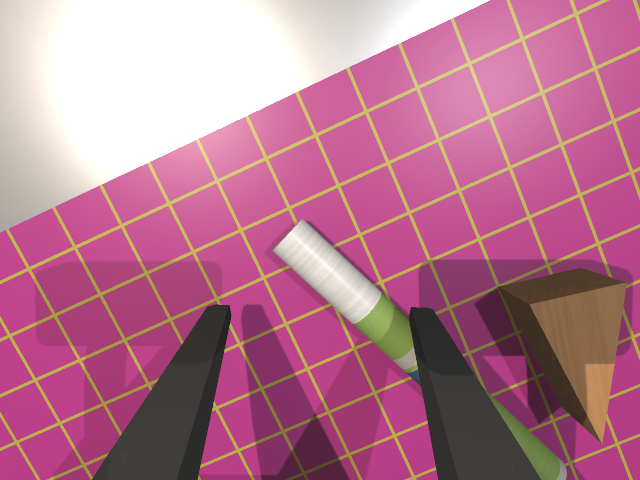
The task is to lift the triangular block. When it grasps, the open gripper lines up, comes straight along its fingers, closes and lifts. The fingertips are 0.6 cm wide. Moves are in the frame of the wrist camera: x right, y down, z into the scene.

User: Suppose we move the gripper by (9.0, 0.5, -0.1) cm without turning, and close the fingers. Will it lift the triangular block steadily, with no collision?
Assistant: Yes.

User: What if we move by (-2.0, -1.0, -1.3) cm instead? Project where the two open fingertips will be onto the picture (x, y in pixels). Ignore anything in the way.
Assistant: (156, 285) and (354, 288)

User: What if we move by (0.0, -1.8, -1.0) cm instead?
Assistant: (223, 260) and (417, 262)

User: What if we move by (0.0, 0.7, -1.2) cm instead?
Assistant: (222, 337) and (418, 340)
